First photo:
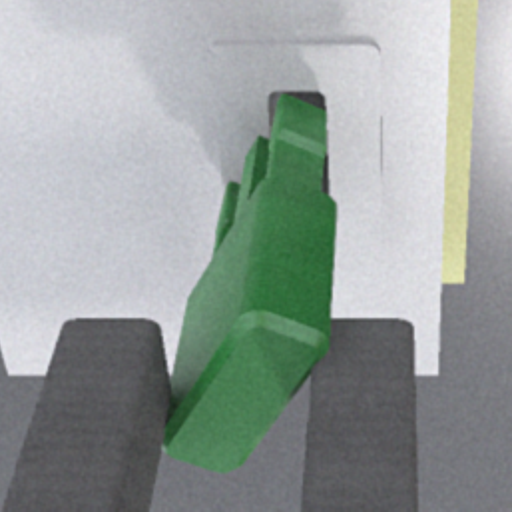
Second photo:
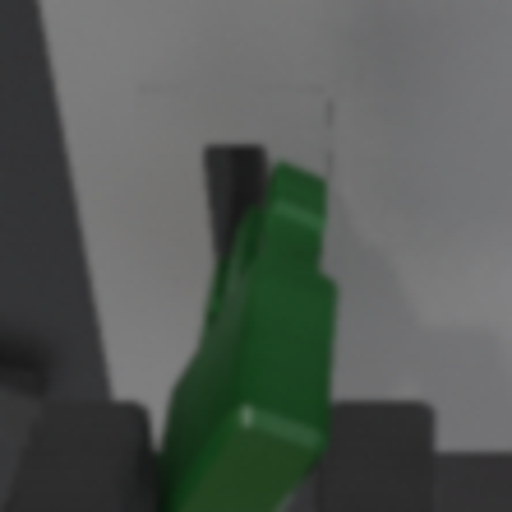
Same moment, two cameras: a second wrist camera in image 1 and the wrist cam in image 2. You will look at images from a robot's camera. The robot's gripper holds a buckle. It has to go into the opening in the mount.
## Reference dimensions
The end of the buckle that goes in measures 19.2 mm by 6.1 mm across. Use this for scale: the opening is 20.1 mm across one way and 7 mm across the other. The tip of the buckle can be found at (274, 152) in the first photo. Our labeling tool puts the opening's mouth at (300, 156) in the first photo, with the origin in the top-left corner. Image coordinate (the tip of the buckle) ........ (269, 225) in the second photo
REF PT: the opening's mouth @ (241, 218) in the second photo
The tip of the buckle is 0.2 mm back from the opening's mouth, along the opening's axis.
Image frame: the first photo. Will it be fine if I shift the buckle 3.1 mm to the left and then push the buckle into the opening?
Not yet. That move goes the wrong way. Roll the buckle 29° anticlockwise, as seen from its rear end. Move the buckle 3.1 mm to the right. Then push it straight in.
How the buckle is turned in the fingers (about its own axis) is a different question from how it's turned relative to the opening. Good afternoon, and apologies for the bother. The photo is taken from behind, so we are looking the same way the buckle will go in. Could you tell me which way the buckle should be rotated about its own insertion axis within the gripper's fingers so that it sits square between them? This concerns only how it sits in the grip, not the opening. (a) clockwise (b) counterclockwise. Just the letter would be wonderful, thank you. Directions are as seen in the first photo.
b
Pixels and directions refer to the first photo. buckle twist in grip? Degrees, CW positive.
+29°
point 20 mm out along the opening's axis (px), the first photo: (287, 274)
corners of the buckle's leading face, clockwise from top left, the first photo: (282, 92), (328, 112), (267, 207), (223, 190)
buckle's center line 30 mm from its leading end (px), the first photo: (248, 342)
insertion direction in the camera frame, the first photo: [0.00, -0.55, 0.84]
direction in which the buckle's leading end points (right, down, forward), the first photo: [0.00, -0.55, 0.84]
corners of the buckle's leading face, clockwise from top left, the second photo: (278, 158), (329, 180), (261, 287), (212, 267)
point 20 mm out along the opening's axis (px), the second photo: (217, 352)
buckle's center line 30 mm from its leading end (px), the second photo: (237, 442)
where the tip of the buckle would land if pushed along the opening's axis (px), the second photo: (269, 224)
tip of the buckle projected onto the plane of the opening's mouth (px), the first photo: (275, 151)
